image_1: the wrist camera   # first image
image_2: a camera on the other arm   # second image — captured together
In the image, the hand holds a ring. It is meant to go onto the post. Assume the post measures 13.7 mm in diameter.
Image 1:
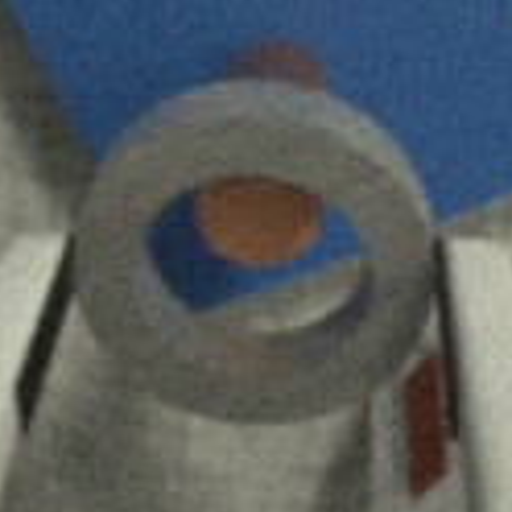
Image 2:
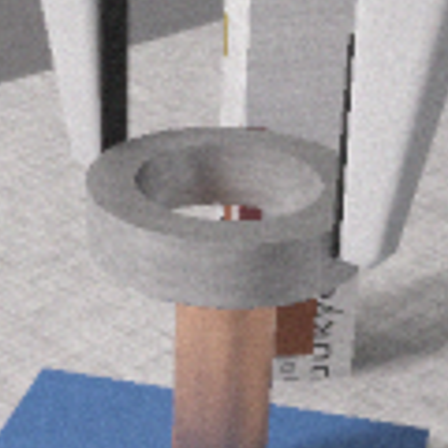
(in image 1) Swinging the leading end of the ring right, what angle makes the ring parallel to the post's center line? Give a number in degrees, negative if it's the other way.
0
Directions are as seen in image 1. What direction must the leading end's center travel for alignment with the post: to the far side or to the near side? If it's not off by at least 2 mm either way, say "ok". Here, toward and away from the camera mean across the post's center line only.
ok
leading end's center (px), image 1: (258, 237)
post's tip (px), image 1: (256, 220)
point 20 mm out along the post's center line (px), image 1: (243, 321)
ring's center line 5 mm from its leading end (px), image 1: (255, 261)
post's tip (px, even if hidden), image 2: (227, 269)
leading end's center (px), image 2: (225, 243)
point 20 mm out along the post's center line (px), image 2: (233, 127)
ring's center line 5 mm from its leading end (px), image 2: (227, 208)
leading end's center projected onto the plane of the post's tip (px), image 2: (224, 269)
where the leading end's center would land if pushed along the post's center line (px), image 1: (260, 220)
